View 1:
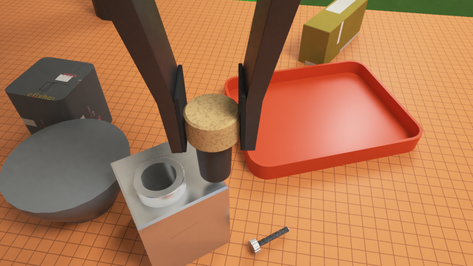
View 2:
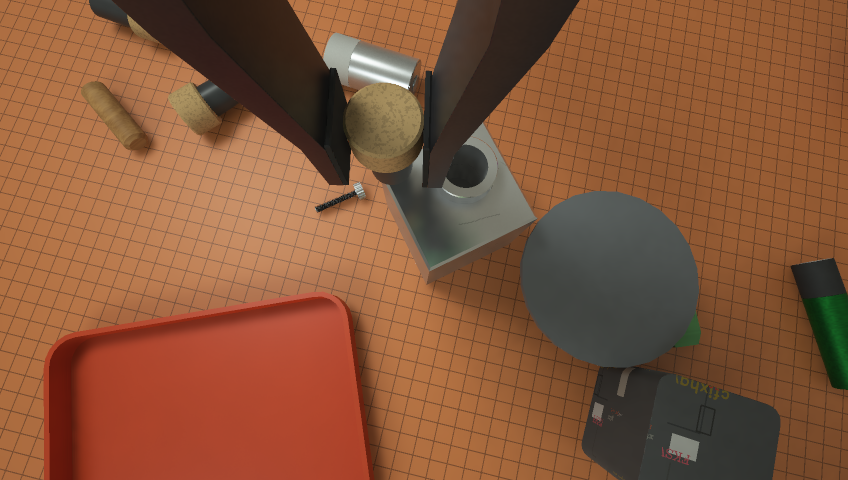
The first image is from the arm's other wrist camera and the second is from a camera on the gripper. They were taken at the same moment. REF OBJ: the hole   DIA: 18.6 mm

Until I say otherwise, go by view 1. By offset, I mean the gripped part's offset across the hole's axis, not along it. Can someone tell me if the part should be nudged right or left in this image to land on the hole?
It should be nudged left.

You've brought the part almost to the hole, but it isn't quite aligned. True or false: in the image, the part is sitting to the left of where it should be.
False
